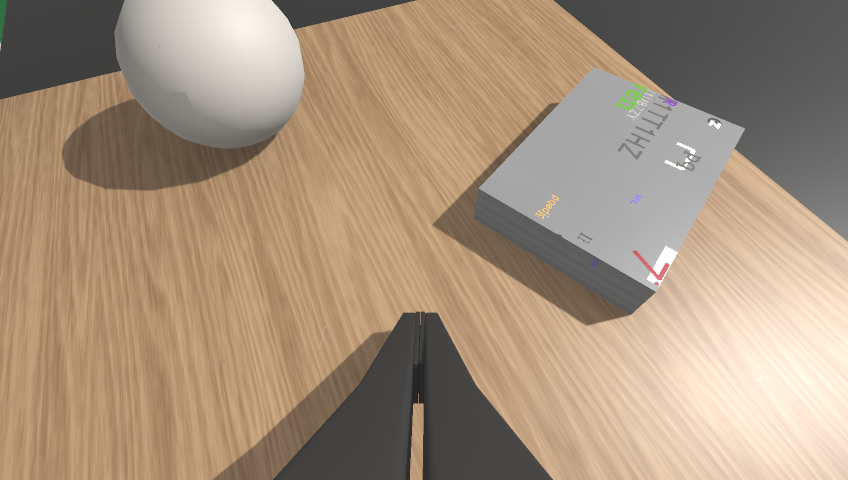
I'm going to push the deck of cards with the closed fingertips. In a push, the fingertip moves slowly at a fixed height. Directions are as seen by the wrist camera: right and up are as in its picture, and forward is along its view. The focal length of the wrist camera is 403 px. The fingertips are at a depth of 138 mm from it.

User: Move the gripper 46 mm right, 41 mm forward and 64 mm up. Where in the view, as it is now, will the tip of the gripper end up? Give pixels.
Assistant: (524, 165)

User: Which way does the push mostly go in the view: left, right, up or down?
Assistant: up

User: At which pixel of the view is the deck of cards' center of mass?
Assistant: (609, 173)

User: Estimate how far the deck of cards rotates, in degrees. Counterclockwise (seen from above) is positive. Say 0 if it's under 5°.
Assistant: -24
